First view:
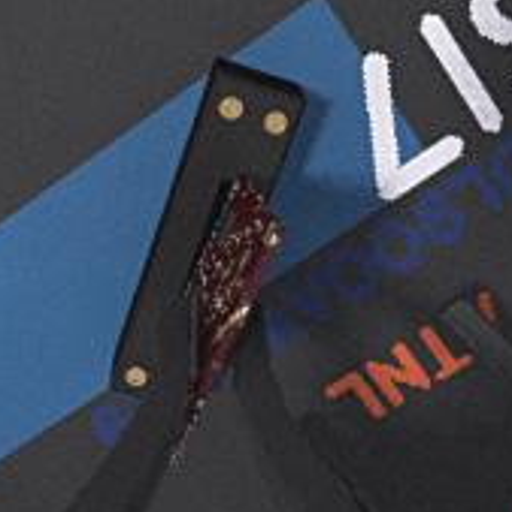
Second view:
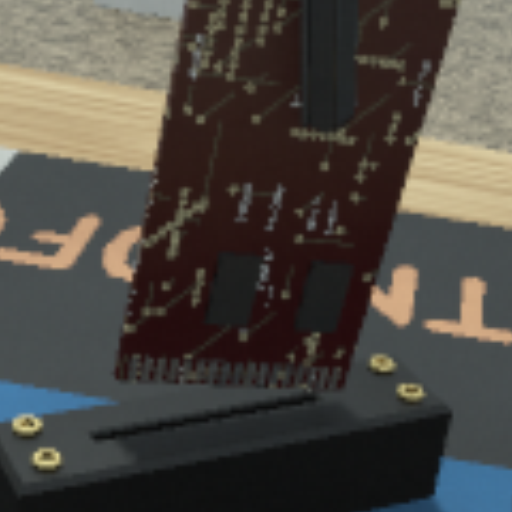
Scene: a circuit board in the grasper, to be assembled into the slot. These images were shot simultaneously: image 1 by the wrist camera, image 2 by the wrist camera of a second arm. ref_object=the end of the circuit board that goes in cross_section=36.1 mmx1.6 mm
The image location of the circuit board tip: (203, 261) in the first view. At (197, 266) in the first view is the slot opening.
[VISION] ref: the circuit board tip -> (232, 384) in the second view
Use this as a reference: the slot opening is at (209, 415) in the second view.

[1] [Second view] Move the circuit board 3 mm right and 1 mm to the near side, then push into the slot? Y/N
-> No. That move goes the wrong way. Swing the circuit board's tail end 8° left and 6° to the near side, pivoting on its leading end. Roll it 6° counterclockwise, as seen from its tail end. Move the circuit board 3 mm left and 1 mm to the near side. Then push it straight in.
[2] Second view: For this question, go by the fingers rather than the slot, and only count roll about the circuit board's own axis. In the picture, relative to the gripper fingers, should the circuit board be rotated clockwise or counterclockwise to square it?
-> It should be rotated counterclockwise.
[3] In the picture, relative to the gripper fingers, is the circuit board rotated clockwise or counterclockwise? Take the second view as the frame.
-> It's rotated clockwise.
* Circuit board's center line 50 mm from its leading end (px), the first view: (219, 331)
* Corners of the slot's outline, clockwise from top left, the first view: (223, 180), (232, 183), (173, 346), (164, 343)
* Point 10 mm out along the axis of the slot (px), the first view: (198, 285)
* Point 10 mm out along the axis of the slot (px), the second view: (214, 356)
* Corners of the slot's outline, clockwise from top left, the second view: (91, 432), (314, 393), (320, 399), (95, 439)
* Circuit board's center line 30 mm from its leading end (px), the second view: (281, 186)
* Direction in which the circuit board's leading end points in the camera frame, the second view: [-0.23, 0.82, 0.53]
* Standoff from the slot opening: 5 mm
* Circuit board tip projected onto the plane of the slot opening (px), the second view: (229, 412)
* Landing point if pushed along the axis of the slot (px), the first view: (203, 252)
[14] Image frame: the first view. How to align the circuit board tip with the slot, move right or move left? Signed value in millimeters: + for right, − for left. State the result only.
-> -1
